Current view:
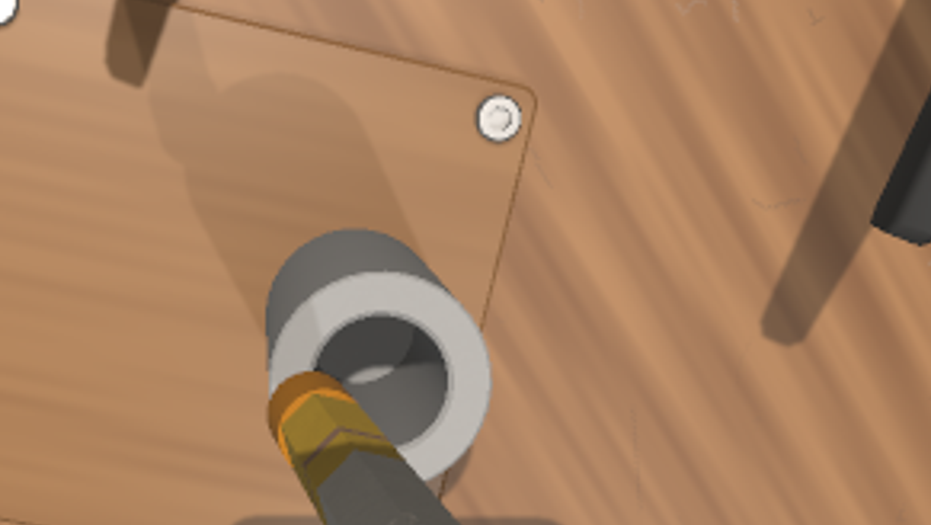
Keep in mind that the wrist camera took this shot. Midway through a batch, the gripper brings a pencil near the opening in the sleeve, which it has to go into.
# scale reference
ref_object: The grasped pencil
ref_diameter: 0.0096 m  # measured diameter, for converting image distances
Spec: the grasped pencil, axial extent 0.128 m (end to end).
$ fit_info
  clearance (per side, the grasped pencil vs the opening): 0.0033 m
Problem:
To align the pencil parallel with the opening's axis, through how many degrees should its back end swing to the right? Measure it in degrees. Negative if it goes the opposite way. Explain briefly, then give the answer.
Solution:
Leading end at [308, 412]
30 mm back along its center line: [351, 474]
If it were straight, that would be at [318, 475]
The difference has a component of 32.8 px to the right
At about 10.63 px/mm, that's 32.8 / 10.63 = 3.1 mm
Its back end leans asin(3.1 / 30) = 6° that way, so its leading end points to the left
Answer: -6
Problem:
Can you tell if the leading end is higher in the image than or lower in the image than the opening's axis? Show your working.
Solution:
Leading end at [308, 412], opening at [380, 384]
Gap along the axis ≈ 12.7 mm
Pushed straight in, it lands at [305, 390]
Its miss has a component of 5.9 px toward the bottom of the picture
Scale that way ≈ 8.28 px/mm
Offset = 5.9 / 8.28 = 0.7 mm
Answer: lower
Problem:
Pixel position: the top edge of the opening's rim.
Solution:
[381, 316]
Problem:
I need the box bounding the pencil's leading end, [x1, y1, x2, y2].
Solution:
[275, 378, 341, 444]
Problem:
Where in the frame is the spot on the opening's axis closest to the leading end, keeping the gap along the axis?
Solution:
[389, 404]
